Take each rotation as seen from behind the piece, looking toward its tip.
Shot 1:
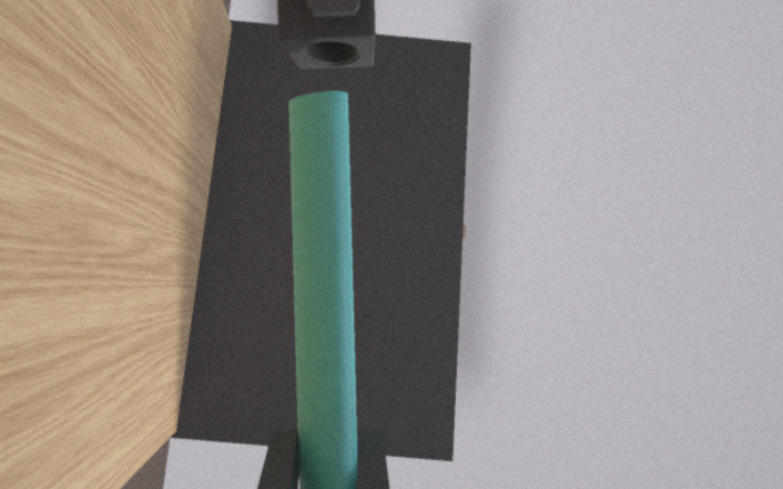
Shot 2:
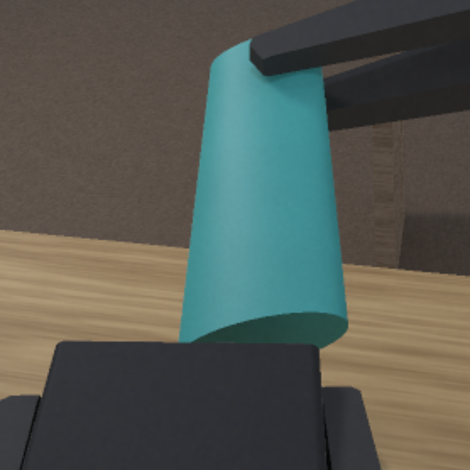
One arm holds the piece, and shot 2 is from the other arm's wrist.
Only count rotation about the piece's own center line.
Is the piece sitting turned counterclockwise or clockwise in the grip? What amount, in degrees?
18.6° clockwise
